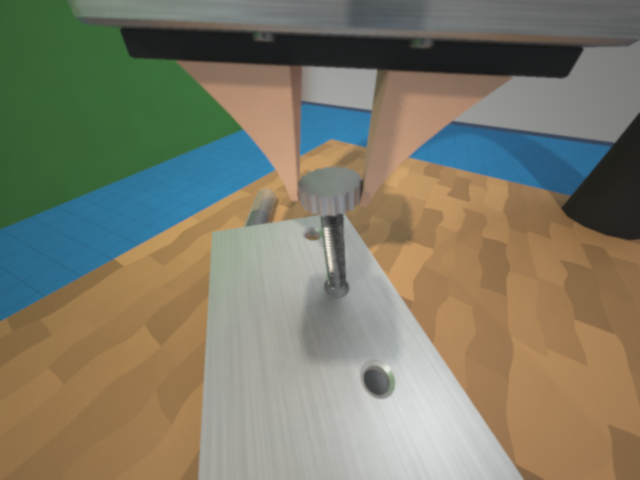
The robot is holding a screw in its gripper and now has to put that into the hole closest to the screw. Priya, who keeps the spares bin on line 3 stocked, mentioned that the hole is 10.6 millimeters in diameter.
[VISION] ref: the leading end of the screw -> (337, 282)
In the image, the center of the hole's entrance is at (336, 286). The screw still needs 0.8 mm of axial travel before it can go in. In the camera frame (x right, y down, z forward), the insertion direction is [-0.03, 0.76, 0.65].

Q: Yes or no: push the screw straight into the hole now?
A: No. Swing the screw's rear end 8° to the right, pivoting on its tip. Move the screw 2.1 mm toward the viewer. Then slide it straight in.
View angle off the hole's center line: 37°
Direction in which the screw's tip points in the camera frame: [0.11, 0.76, 0.64]
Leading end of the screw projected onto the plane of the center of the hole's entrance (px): (336, 283)
